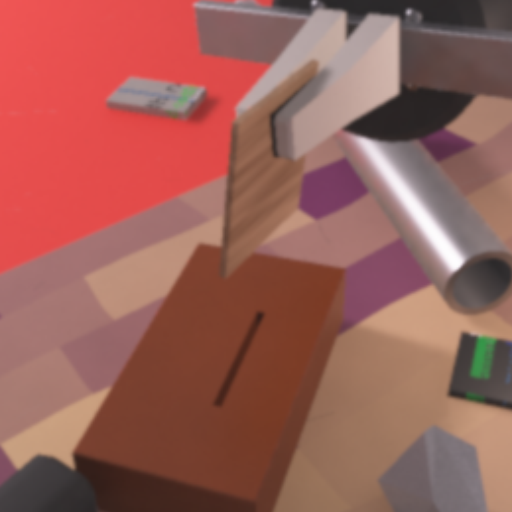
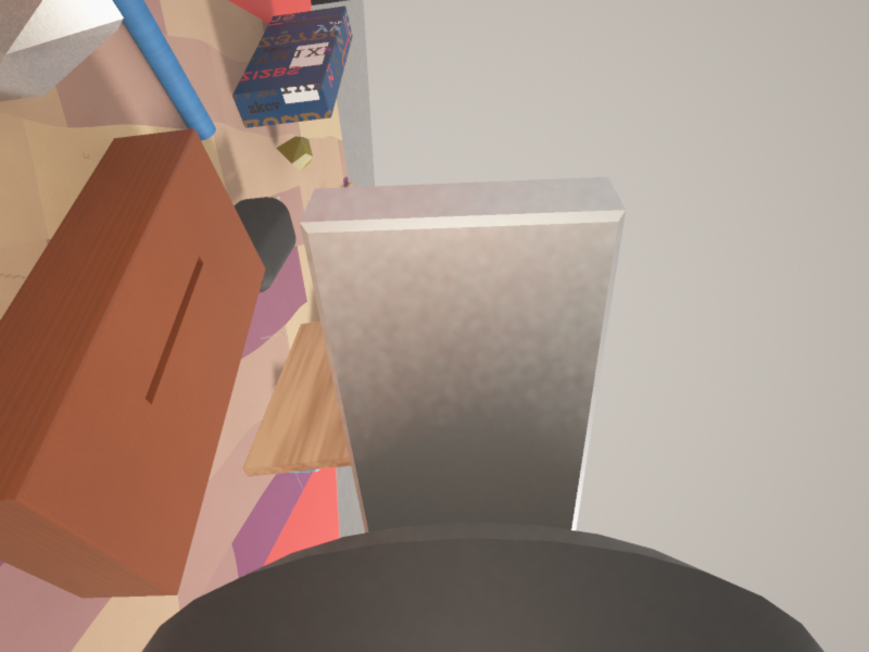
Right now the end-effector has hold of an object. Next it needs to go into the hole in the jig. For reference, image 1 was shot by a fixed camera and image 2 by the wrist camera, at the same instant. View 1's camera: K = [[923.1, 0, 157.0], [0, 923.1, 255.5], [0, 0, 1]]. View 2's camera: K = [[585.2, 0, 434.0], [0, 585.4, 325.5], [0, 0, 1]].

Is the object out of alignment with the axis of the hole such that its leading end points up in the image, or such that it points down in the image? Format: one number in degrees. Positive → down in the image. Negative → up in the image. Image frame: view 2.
4
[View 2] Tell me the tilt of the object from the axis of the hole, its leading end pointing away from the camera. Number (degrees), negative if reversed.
5
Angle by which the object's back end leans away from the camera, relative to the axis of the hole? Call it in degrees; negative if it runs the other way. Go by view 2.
-5
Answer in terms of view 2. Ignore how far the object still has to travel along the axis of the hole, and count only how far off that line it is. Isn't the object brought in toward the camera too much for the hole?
Yes
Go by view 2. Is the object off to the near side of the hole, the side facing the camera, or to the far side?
near
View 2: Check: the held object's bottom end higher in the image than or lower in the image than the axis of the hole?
lower
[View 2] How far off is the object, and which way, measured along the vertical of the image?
17.8 mm toward the bottom
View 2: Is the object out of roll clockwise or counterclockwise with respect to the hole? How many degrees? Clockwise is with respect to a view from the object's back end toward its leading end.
clockwise, 14°
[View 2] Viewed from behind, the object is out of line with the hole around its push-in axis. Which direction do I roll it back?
Counterclockwise
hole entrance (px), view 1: (240, 356)
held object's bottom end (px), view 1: (260, 241)
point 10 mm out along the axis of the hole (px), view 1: (239, 333)
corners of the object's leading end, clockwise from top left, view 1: (218, 276), (291, 206), (298, 208), (225, 279)
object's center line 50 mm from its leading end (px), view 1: (275, 106)
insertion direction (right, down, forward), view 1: [0.07, 0.80, 0.60]
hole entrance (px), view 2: (177, 323)
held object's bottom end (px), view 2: (277, 390)
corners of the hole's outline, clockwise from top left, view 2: (199, 255), (203, 263), (151, 405), (145, 398)
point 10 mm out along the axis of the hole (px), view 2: (214, 320)
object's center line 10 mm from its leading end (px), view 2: (318, 384)
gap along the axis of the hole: 30.9 mm
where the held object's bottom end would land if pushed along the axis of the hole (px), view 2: (148, 399)
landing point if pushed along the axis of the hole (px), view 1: (261, 313)
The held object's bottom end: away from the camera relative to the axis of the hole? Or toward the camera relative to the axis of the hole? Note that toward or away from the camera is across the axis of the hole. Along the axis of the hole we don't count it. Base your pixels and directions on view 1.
away
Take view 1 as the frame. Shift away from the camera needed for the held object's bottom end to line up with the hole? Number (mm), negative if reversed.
-21.6
